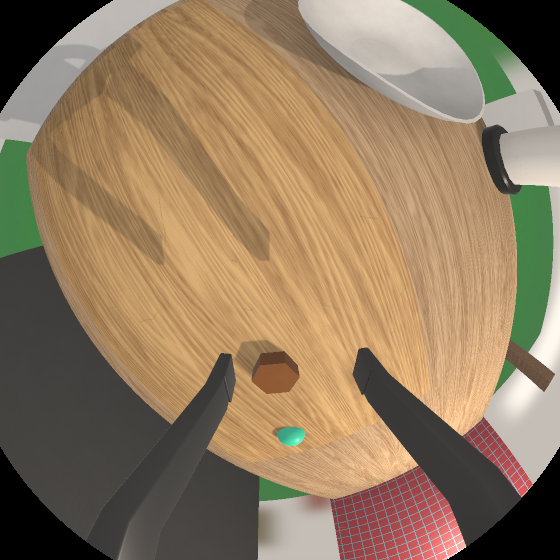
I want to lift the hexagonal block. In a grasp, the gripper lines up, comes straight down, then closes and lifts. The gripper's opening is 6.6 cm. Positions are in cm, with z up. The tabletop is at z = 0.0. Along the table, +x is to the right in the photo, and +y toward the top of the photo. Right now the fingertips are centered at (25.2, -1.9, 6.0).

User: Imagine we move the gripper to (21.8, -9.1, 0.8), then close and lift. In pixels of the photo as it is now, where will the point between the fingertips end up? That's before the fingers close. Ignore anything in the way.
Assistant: (250, 388)

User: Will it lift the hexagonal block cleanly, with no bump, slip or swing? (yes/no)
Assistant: no

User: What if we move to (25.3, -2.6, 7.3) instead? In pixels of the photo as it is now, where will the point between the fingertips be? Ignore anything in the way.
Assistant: (300, 393)

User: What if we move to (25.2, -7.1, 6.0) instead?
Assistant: (292, 420)

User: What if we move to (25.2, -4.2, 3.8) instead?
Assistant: (291, 370)

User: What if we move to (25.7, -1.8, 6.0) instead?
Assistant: (305, 365)

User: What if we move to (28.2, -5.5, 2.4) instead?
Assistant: (327, 368)

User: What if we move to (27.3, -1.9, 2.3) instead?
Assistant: (320, 330)

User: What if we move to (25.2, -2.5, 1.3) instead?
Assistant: (289, 332)
